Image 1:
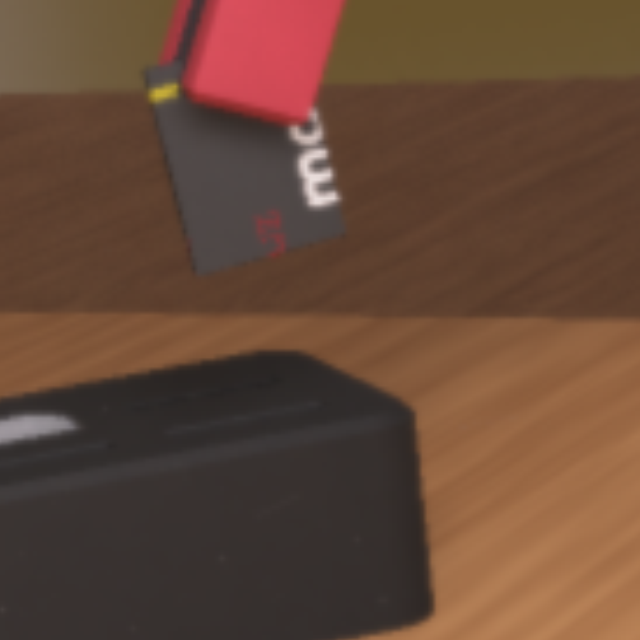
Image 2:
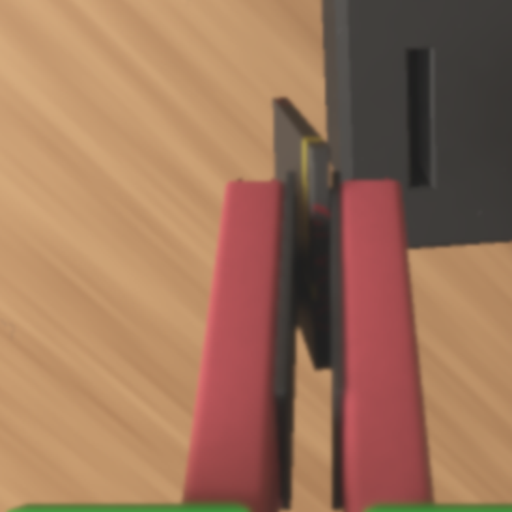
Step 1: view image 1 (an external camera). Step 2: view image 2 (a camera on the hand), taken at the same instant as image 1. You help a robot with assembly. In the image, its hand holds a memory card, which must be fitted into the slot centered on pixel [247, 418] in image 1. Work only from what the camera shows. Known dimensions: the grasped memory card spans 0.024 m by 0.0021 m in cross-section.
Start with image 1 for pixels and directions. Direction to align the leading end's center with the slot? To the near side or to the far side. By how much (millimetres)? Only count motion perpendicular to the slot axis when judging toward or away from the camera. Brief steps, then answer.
Image 1: leading end at (270, 255), slot at (247, 418)
Image 2: leading end at (281, 181), slot at (420, 120)
Let g be the gap along the axis, d the offset away from image 1's camera, and s the offset to the right in image 1
s ≈ 6.3 mm
In image 1 it looks 23.9 mm out along the axis: 0.97 g + 0.24 d = 23.9
In image 2 it looks -21.1 mm across the axis (right is positive): 0.65 d - 0.76 s = -21.1
Solving: g = 30.8 mm, d = -25.1 mm
=> 25.1 mm to the far side

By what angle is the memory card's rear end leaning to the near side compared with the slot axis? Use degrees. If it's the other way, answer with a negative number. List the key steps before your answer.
If it were straight, the memory card would be seen about 79° from end-on
It's seen about 83° from end-on
Its rear end leans 83 - 79 = 4° to the far side, so its leading end points to the near side
=> -4

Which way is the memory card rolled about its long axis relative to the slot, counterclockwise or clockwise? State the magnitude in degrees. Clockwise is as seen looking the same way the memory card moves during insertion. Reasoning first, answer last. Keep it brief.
Across its leading end, its midline runs from (196, 277) to (344, 234)
Matched to the slot, that would run from (196, 277) to (343, 234)
So it's rolled about 2° clockwise
=> 2 deg clockwise

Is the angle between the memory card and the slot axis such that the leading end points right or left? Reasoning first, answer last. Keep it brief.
Leading end at (270, 255)
20 mm back along its center line: (238, 126)
If it were straight, that would be at (256, 124)
The difference has a component of 18.1 px left
At about 6.72 px/mm, that's 18.1 / 6.72 = 2.7 mm
Its rear end leans asin(2.7 / 20) = 8° that way, so its leading end points right
=> right

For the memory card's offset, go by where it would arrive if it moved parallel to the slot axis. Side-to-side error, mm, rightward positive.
6.3 mm

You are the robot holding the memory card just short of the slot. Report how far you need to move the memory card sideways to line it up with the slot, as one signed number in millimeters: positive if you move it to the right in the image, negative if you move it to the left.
-6.3 mm
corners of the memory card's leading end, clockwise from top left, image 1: (194, 276), (341, 233), (346, 234), (197, 277)
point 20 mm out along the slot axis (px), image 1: (233, 296)
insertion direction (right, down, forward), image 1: [0.12, 0.98, 0.18]
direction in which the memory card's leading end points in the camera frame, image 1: [0.25, 0.96, 0.11]
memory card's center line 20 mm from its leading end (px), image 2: (304, 225)
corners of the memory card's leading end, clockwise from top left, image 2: (272, 97), (287, 96), (290, 263), (276, 264)
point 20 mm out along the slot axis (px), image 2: (445, 158)
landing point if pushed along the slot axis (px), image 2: (275, 116)
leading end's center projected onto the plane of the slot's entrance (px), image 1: (292, 453)

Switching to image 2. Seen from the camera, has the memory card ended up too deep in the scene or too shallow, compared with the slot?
Too shallow

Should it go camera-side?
No.

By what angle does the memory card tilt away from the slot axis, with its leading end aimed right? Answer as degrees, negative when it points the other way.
-8

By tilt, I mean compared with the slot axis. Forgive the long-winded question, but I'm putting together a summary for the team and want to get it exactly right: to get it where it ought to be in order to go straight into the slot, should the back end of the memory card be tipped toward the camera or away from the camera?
Away
